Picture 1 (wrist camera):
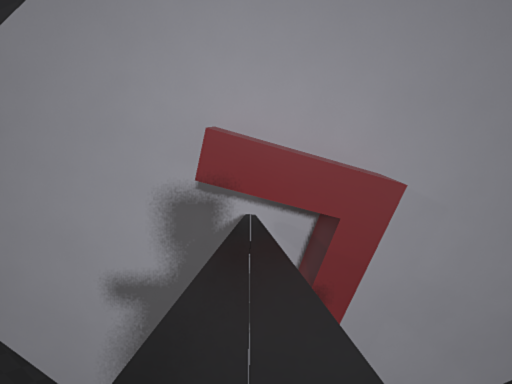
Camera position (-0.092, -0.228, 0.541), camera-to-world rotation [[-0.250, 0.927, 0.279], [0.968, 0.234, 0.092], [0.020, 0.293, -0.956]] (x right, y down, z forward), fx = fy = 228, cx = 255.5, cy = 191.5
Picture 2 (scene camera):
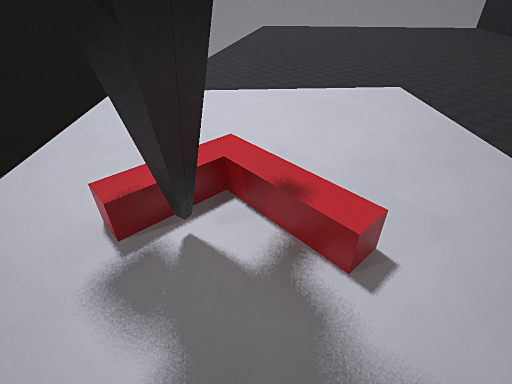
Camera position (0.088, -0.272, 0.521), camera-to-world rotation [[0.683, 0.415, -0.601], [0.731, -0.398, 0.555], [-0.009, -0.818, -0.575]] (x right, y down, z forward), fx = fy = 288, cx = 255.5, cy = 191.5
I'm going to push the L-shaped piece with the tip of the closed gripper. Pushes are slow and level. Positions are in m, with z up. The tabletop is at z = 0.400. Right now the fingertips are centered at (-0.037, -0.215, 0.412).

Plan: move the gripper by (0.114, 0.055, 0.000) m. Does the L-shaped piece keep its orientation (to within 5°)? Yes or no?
Yes

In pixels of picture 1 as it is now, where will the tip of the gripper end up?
(283, 366)
